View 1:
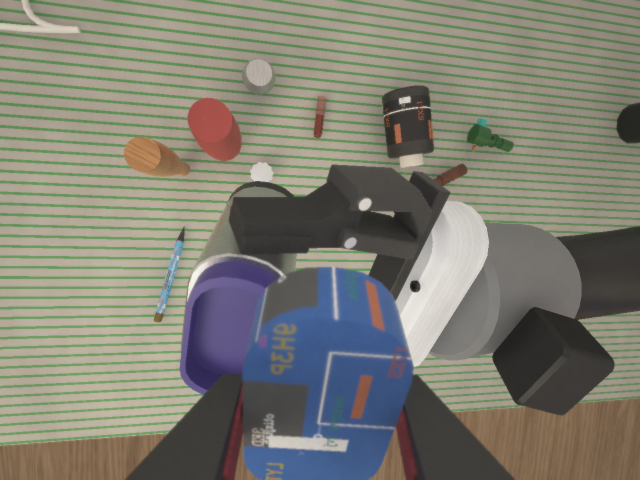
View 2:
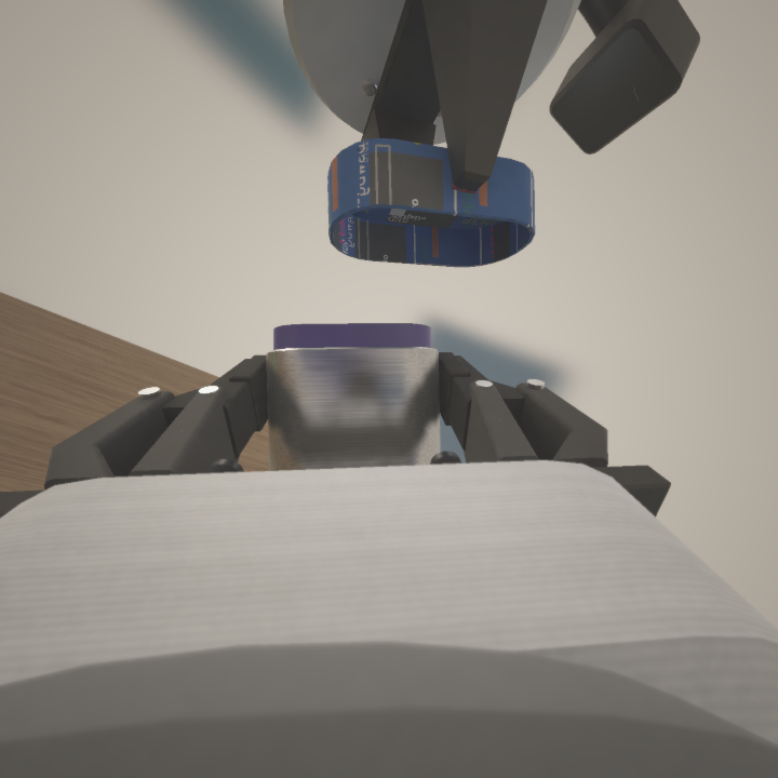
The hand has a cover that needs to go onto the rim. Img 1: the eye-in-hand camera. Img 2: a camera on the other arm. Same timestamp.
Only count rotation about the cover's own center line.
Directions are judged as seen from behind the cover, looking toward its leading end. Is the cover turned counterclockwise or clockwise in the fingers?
clockwise
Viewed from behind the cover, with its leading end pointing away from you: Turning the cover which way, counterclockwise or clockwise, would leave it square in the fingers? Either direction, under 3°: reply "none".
counterclockwise
